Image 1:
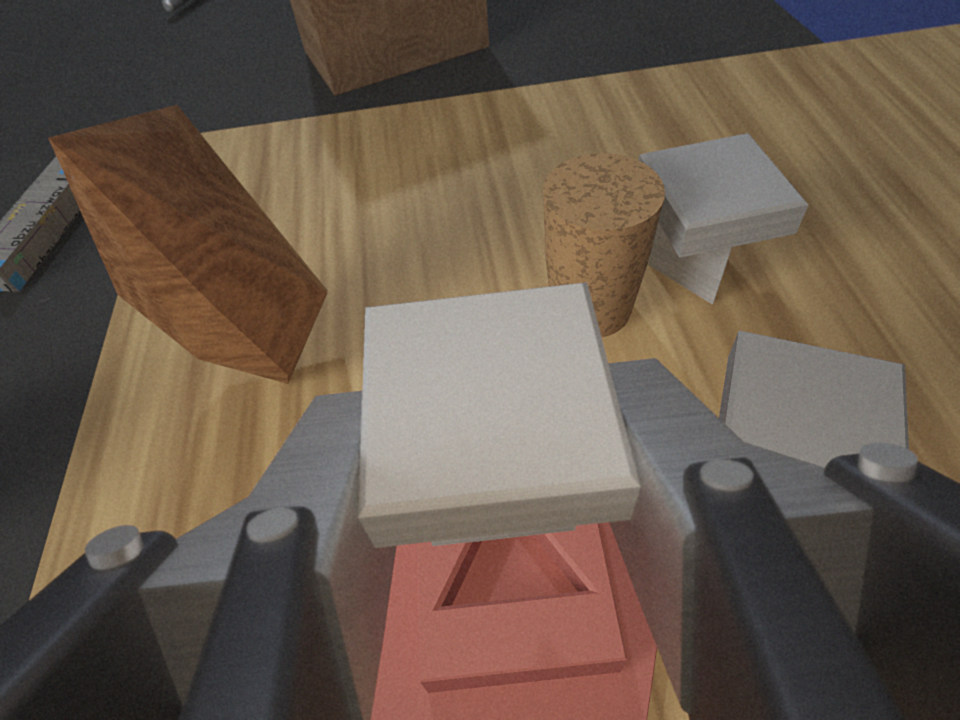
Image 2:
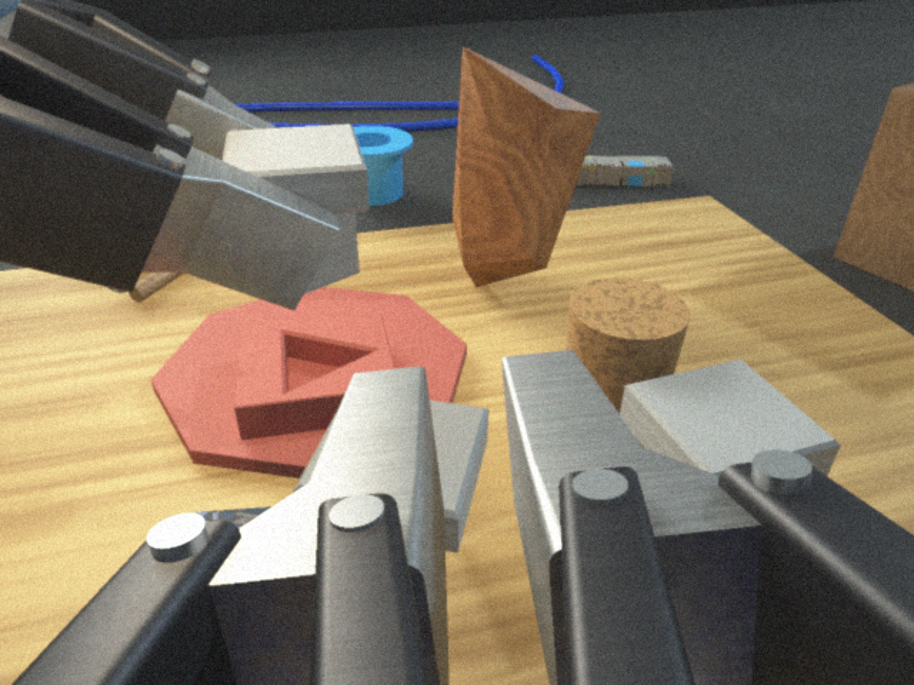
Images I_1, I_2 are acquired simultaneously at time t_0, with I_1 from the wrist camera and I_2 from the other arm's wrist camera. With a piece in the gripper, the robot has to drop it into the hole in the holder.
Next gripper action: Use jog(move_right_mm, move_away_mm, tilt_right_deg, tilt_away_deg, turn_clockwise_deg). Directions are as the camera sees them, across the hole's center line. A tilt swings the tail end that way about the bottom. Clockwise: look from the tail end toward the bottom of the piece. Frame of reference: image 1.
jog(0.9, -0.7, 0, 0, 0)
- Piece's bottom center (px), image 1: (499, 499)
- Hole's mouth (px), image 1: (510, 554)
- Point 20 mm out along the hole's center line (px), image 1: (506, 515)
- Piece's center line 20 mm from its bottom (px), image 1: (492, 443)
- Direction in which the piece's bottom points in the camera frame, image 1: [0.07, 0.60, 0.80]
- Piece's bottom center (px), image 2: (308, 277)
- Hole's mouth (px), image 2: (315, 356)
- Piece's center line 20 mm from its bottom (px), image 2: (299, 208)
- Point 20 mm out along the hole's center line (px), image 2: (307, 296)
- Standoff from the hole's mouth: 25.1 mm
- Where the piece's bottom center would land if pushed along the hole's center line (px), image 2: (317, 353)
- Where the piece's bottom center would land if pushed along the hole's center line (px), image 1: (505, 551)

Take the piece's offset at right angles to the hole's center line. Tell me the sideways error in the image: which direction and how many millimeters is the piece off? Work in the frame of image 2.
Right, 0.8 mm

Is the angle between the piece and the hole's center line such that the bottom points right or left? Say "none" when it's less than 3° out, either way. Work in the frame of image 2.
none
